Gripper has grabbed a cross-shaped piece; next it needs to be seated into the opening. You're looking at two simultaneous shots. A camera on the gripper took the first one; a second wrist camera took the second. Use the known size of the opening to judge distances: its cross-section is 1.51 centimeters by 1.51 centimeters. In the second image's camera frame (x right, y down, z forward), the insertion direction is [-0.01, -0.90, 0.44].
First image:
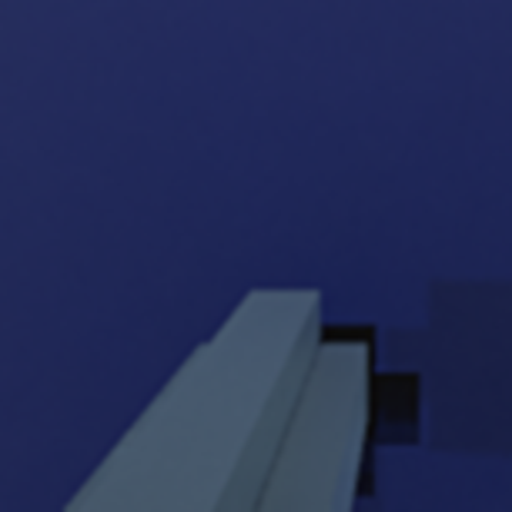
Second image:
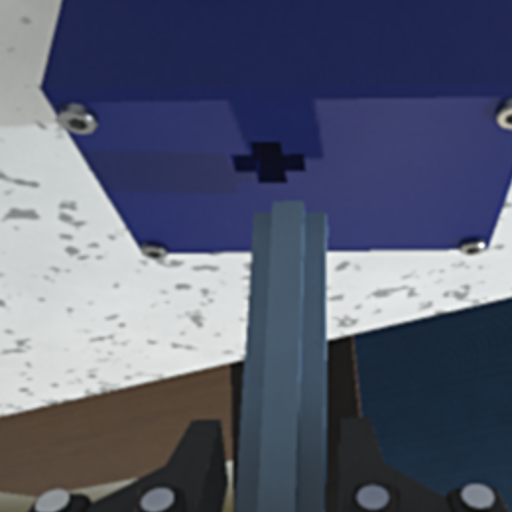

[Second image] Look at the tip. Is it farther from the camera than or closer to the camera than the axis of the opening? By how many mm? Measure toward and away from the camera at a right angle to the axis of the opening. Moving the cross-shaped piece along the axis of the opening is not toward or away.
Farther, 4.3 mm

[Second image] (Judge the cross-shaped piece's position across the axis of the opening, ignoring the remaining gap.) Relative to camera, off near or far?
Far

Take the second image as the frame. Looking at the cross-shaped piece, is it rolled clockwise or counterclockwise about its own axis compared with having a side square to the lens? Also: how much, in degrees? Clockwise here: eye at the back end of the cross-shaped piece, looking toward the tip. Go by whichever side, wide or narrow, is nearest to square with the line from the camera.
Counterclockwise, 6 degrees
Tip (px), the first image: [283, 381]
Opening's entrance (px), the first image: [342, 408]
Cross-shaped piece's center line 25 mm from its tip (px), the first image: [239, 475]
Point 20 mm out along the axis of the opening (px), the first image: [324, 478]
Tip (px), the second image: [291, 220]
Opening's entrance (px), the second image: [268, 163]
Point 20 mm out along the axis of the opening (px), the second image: [264, 247]
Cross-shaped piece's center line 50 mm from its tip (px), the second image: [282, 465]
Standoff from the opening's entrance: 10.9 mm
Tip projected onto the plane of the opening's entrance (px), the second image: [292, 176]
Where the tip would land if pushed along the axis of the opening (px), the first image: [296, 352]
